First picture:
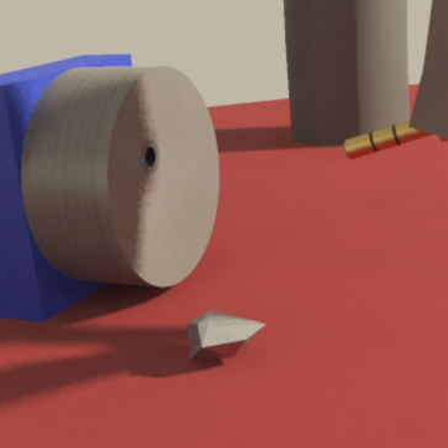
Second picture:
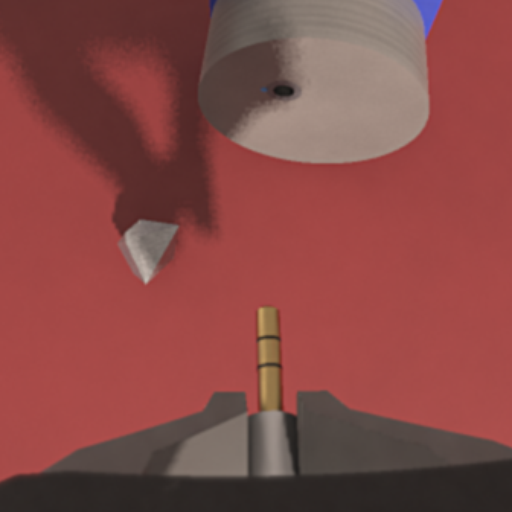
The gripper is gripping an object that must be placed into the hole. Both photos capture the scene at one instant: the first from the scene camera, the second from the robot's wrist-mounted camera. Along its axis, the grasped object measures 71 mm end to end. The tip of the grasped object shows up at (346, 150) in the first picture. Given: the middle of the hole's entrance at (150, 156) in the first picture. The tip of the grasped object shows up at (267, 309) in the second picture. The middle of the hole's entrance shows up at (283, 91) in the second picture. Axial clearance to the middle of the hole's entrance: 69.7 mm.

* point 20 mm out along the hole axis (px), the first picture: (203, 157)
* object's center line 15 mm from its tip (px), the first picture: (391, 136)
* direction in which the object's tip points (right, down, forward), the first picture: [-0.92, 0.24, 0.32]
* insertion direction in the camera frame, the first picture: [-0.94, -0.07, 0.35]
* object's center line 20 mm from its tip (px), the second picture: (270, 380)
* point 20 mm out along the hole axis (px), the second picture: (278, 146)
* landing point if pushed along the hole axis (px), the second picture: (289, 86)
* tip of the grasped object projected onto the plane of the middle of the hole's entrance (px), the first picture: (151, 147)

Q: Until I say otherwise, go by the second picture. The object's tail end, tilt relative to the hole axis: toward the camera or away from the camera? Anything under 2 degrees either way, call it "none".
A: toward

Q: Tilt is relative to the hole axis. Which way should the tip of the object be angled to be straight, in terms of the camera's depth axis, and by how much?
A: Toward the camera, 16°

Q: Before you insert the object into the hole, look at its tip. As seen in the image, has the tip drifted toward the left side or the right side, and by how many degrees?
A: The left side, 7 degrees

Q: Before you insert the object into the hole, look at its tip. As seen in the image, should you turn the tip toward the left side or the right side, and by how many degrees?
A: The right side, 7 degrees

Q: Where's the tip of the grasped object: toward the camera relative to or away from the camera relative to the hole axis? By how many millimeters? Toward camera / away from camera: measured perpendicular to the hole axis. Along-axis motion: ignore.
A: 2.7 mm toward

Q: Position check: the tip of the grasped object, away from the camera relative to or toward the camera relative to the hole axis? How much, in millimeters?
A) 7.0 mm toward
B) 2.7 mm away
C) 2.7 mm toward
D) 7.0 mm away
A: C
